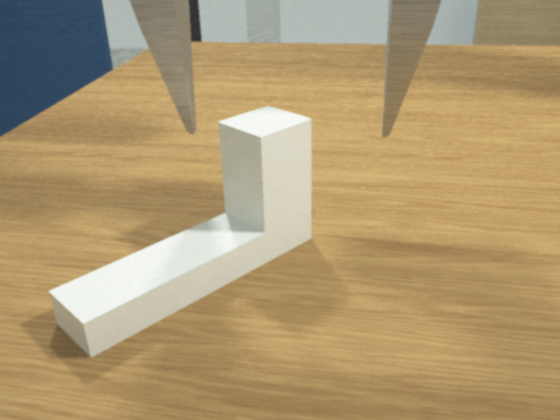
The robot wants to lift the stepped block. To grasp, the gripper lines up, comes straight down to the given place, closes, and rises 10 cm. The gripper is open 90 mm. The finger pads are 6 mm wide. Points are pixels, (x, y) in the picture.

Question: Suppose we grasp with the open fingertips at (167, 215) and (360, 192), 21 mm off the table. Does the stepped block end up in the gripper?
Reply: Yes
